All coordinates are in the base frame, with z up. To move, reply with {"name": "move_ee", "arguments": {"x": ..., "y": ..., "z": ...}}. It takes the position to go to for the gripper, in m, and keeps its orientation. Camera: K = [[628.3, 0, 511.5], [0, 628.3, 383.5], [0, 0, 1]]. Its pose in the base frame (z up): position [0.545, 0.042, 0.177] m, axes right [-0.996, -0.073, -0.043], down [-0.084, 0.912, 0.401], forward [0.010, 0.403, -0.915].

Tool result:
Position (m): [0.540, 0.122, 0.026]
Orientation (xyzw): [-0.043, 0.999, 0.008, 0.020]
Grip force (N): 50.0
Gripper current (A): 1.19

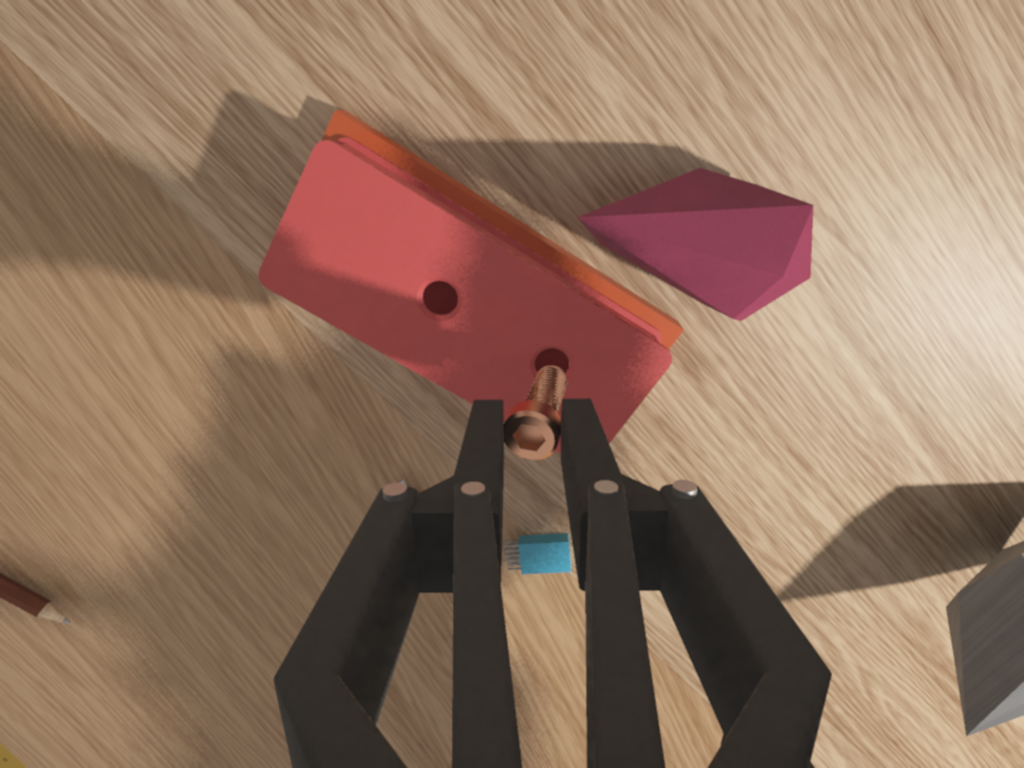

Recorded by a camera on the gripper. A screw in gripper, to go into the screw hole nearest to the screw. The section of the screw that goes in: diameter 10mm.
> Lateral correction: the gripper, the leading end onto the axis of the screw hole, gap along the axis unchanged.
{"name": "move_ee", "arguments": {"x": 0.540, "y": 0.122, "z": 0.026}}
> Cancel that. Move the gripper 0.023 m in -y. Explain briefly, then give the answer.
Now at [0.540, 0.122, 0.026]
Move by [0.000, -0.023, 0.000]
x: 0.540 + 0.000 = 0.540
y: 0.122 - 0.023 = 0.099
z: 0.026 + 0.000 = 0.026
Answer: {"name": "move_ee", "arguments": {"x": 0.540, "y": 0.099, "z": 0.026}}
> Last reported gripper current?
1.19 A
